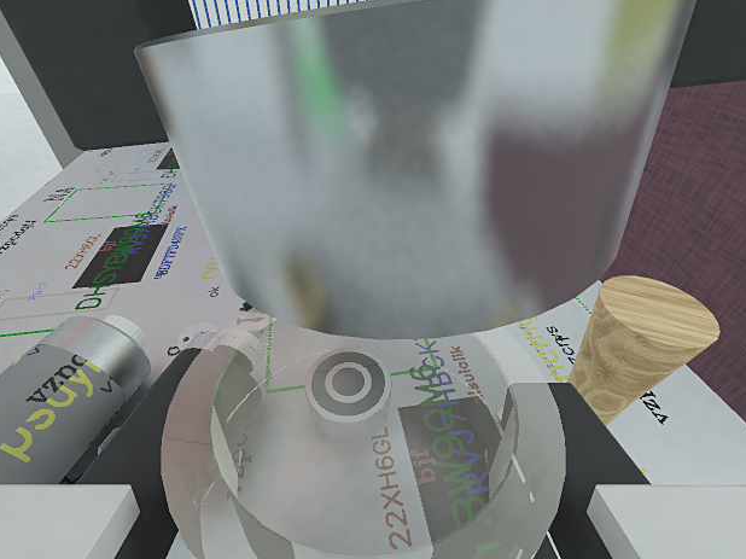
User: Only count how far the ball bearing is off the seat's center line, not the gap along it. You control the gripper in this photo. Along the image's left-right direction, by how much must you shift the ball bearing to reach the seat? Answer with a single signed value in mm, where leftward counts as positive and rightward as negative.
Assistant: +4.9 mm

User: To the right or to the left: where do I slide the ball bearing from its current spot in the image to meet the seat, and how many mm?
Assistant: To the left, 4.9 mm

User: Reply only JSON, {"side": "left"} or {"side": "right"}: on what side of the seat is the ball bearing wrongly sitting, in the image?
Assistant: {"side": "right"}

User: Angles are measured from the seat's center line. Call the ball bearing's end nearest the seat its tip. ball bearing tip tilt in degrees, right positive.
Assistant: 7

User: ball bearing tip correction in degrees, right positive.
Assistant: -7

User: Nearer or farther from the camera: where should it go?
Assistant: nearer

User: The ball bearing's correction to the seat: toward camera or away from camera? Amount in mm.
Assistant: Toward camera, 3.7 mm.

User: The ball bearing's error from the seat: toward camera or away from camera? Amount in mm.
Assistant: Away from camera, 3.7 mm.
